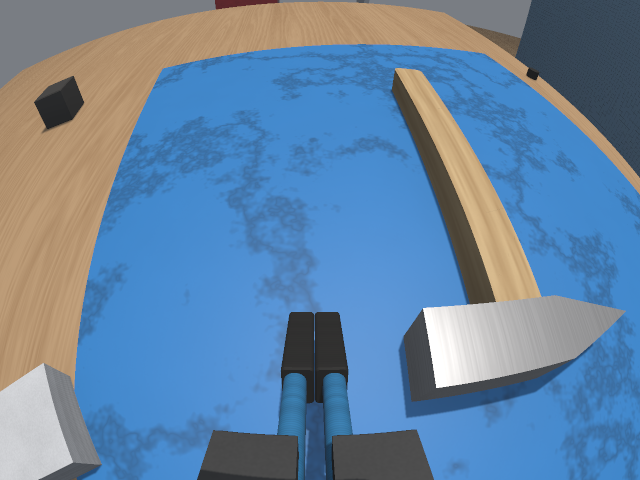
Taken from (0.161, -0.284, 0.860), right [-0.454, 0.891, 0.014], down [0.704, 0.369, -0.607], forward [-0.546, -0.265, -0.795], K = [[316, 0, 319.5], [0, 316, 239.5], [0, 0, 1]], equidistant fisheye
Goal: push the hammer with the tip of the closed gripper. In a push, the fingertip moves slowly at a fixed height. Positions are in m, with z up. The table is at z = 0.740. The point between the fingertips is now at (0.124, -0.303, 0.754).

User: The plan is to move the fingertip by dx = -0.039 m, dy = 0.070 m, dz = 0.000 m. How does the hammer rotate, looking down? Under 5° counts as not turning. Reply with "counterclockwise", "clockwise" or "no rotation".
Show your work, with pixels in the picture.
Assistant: The push goes from (314, 327) to (508, 311).
In the picture, it goes mostly right.
The center of mass is at (506, 312).
The push's line passes through the center of mass.
Pushing right, through the center of mass, slides it with almost no turn.
Answer: no rotation

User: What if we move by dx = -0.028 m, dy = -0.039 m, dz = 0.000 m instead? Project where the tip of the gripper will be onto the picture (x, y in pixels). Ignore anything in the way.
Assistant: (264, 233)

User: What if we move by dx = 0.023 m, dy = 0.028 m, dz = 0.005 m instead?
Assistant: (360, 419)
